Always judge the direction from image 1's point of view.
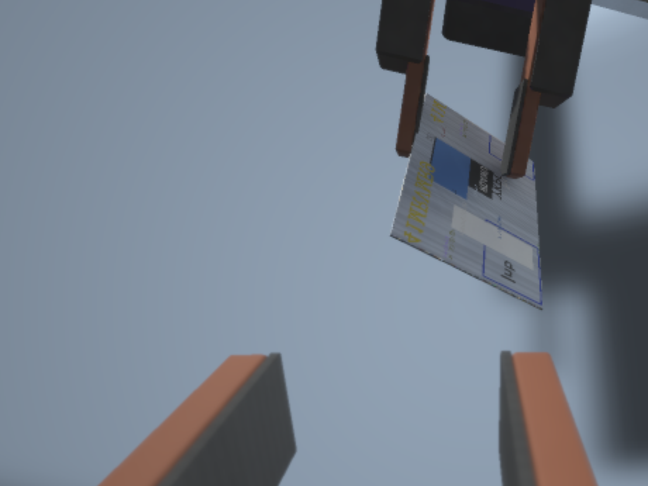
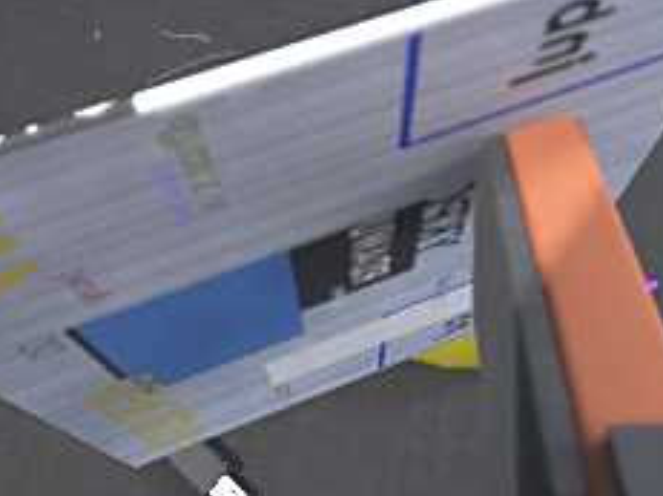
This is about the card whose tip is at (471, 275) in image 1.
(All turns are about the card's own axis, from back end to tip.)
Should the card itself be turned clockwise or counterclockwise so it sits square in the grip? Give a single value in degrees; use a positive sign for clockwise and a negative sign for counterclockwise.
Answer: -21
